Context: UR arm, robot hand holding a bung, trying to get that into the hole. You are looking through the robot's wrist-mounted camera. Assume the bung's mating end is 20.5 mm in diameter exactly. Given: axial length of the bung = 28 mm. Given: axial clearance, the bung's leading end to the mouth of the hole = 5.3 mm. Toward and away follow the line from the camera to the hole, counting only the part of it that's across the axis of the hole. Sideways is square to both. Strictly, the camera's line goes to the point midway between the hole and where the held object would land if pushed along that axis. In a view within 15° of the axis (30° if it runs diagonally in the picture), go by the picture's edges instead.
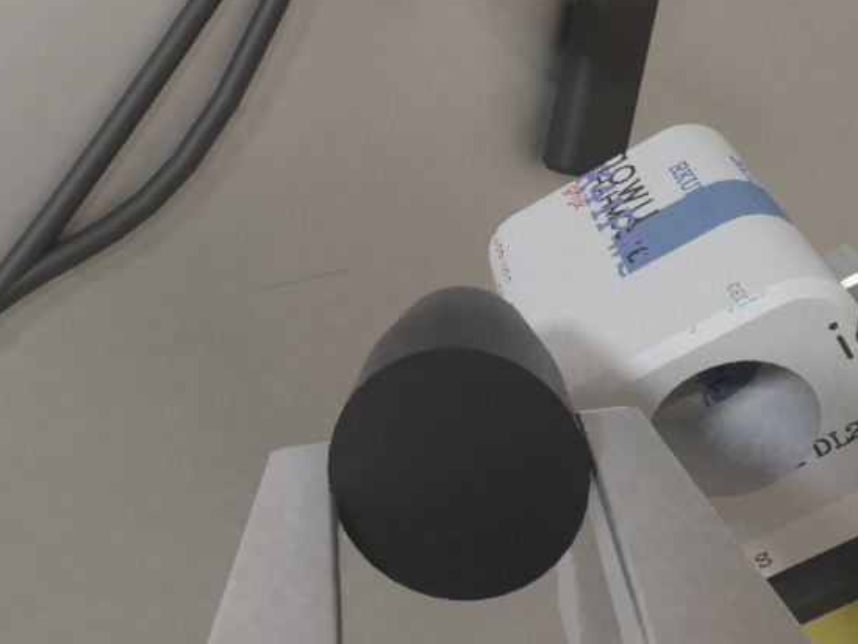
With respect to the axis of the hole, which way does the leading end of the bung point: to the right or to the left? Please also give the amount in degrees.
Right, 1 degree
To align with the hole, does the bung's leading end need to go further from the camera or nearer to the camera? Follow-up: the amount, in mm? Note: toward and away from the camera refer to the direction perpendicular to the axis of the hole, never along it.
Further, 27.8 mm
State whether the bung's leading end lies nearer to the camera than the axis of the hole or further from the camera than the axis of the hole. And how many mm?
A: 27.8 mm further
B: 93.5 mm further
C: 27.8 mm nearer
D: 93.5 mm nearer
C
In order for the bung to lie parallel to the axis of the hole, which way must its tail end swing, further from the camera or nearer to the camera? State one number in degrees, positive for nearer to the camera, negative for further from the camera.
-21
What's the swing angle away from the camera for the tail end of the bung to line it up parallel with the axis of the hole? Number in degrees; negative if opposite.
21
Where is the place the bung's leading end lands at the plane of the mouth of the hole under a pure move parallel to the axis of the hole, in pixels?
[457, 328]
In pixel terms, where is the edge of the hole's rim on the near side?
[713, 366]
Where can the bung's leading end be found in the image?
[463, 358]
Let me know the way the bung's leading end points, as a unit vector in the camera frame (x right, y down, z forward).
[0.12, -0.08, 0.99]
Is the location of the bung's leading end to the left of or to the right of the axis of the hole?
Left
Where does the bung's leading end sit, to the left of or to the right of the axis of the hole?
Left
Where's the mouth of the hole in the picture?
[733, 431]
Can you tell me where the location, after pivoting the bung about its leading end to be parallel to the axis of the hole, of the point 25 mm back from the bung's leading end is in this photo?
[500, 543]
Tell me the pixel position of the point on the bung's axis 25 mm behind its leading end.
[457, 459]
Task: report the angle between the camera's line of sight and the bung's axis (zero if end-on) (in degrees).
20 degrees
